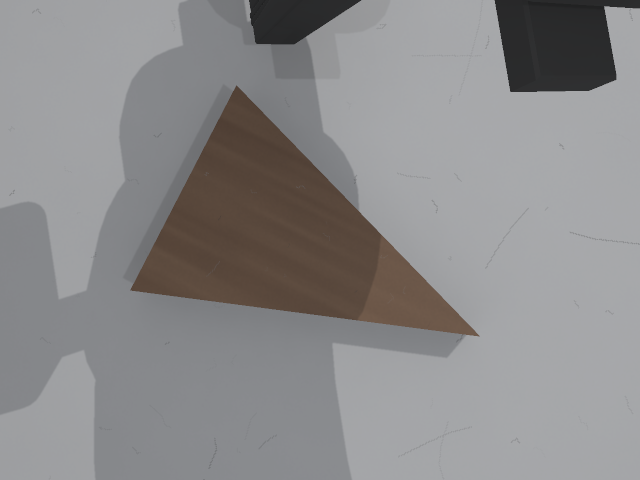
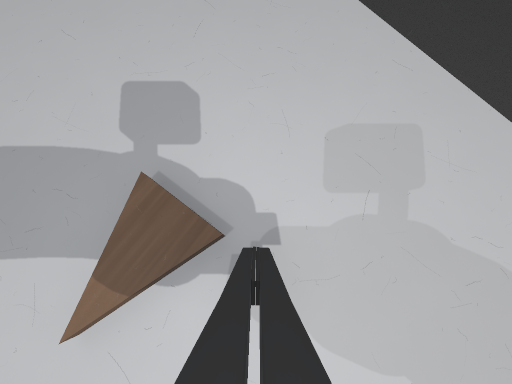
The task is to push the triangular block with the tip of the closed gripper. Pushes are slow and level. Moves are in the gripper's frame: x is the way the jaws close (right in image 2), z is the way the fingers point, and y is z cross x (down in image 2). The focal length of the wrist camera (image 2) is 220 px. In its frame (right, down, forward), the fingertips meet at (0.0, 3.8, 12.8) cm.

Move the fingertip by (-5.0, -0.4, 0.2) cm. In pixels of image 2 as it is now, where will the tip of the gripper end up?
(171, 247)

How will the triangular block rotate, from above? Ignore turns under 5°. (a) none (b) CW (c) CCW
c
